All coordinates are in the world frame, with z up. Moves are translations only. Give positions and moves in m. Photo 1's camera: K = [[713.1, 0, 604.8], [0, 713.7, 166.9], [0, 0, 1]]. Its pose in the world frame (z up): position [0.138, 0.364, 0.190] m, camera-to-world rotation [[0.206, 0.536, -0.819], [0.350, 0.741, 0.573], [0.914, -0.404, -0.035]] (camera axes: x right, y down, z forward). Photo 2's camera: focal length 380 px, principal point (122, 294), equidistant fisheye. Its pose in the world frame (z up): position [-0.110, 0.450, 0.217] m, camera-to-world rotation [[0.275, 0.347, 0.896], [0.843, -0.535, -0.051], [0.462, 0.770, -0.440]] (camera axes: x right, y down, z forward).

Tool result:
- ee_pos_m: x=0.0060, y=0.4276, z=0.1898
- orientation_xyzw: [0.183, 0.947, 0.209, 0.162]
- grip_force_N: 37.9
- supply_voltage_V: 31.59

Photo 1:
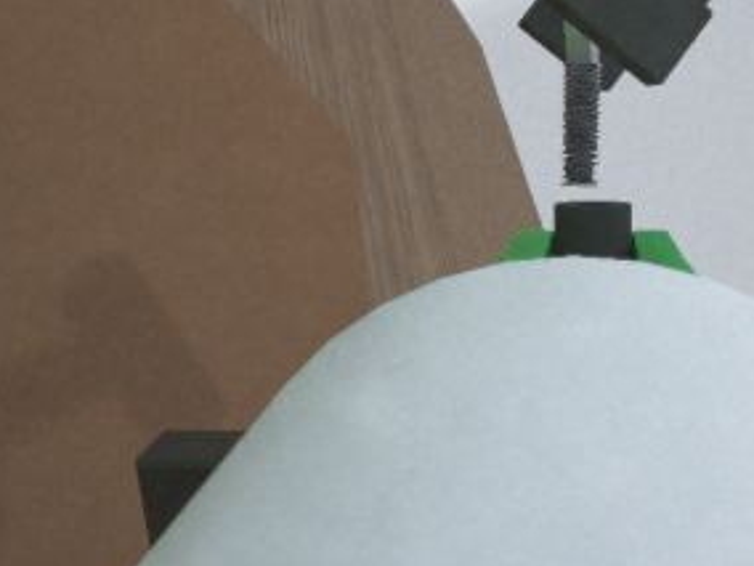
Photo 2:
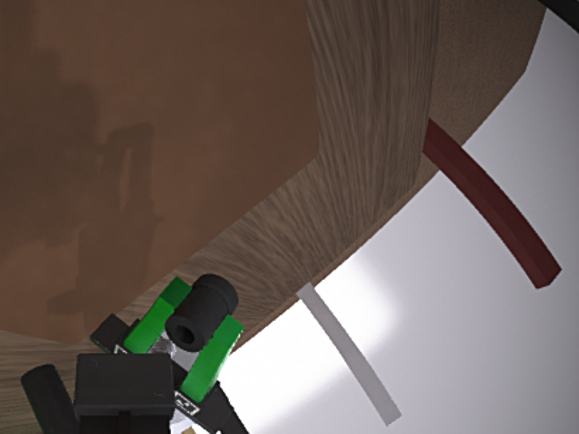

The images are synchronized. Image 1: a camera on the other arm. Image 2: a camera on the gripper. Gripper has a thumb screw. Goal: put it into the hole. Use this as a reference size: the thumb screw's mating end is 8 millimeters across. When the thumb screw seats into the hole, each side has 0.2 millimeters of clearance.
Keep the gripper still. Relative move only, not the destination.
x=0.0000, y=0.0000, z=0.0000

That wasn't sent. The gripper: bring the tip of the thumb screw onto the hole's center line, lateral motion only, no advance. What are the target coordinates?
x=0.0012, y=0.4319, z=0.1921
